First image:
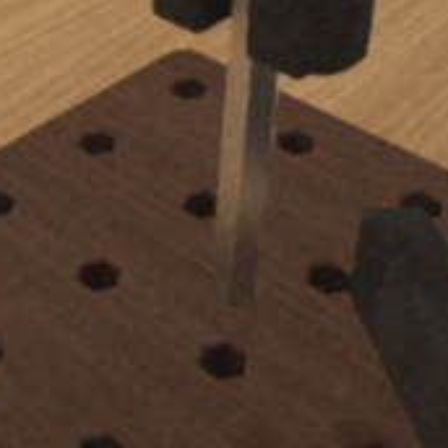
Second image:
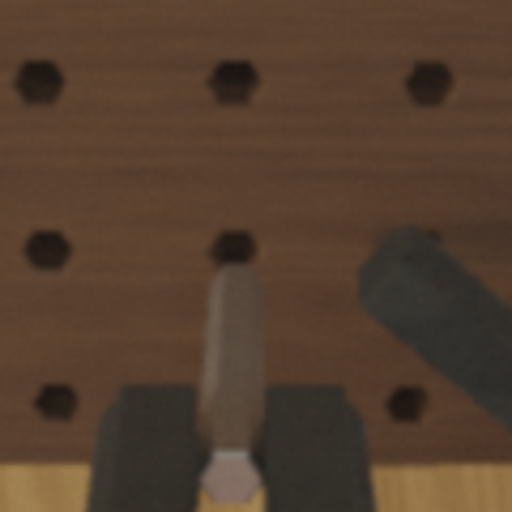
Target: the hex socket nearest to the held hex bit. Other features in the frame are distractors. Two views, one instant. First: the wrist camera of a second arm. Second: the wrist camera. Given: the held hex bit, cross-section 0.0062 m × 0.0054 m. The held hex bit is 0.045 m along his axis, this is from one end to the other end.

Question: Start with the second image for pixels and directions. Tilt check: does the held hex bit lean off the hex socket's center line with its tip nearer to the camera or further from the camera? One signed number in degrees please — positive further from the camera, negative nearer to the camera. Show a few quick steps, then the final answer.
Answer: Tip at [237, 285]
30 mm back along its center line: [233, 402]
If it were straight, that would be at [238, 423]
The difference has a component of 21.0 px nearer to the camera
At about 8.65 px/mm, that's 21.0 / 8.65 = 2.4 mm
Its rear end leans asin(2.4 / 30) = 5° that way, so its tip points further from the camera
Final answer: +5
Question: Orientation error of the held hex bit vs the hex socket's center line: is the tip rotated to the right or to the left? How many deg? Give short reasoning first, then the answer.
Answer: Tip at [237, 285]
30 mm back along its center line: [233, 402]
If it were straight, that would be at [238, 423]
The difference has a component of 4.9 px to the left
At about 10.21 px/mm, that's 4.9 / 10.21 = 0.5 mm
Its rear end leans asin(0.5 / 30) = 1° that way, so its tip points to the right
Final answer: 1° right
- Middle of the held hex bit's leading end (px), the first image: [233, 295]
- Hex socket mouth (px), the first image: [223, 360]
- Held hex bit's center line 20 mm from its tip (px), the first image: [245, 162]
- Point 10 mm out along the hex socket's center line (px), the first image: [225, 304]
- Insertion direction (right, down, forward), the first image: [0.08, 0.82, 0.56]
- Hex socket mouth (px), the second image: [235, 252]
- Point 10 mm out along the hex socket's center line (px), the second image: [235, 289]
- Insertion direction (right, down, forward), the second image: [-0.01, -0.43, 0.90]
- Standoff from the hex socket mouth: 10.9 mm
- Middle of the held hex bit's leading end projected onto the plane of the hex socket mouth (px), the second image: [237, 245]
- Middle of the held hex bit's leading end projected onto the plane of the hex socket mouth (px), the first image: [230, 357]
